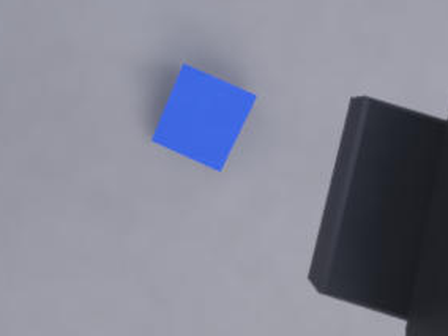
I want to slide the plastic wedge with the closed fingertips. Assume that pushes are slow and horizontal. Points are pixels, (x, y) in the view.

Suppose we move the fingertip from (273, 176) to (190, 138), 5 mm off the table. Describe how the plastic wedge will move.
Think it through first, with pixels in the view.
In the view, it goes mostly left.
The center of mass is at (206, 109).
The push's line passes below the center of mass.
Pushing left, below the center of mass, turns it clockwise.
Answer: It slides, and turns clockwise by about 45° (seen from above).
